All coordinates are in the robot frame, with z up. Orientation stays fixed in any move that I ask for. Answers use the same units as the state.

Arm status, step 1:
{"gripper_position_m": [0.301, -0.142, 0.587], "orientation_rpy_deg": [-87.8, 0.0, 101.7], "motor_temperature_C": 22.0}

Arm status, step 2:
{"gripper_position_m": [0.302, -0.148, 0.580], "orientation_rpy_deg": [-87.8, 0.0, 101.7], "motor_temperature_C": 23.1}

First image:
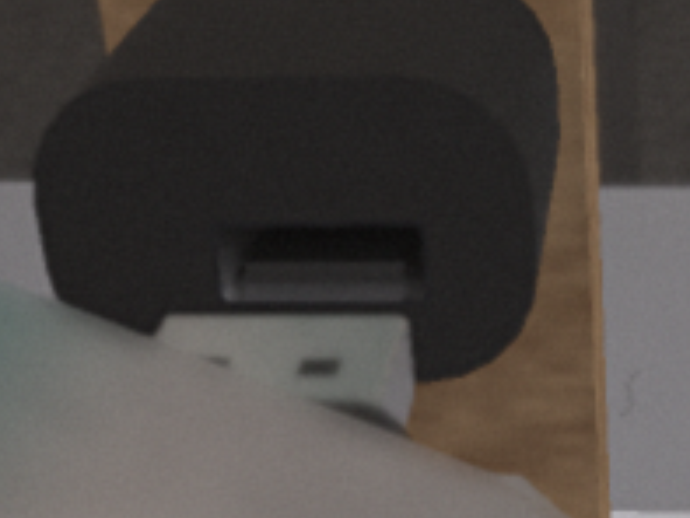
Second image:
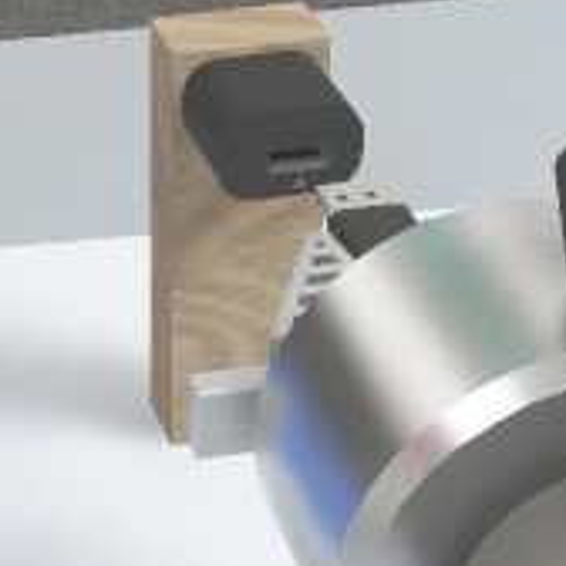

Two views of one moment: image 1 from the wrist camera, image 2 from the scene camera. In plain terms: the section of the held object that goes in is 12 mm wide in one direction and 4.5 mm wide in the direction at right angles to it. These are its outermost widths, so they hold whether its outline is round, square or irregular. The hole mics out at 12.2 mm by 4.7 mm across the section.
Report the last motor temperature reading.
23.1 C
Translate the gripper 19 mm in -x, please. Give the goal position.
[0.283, -0.148, 0.580]
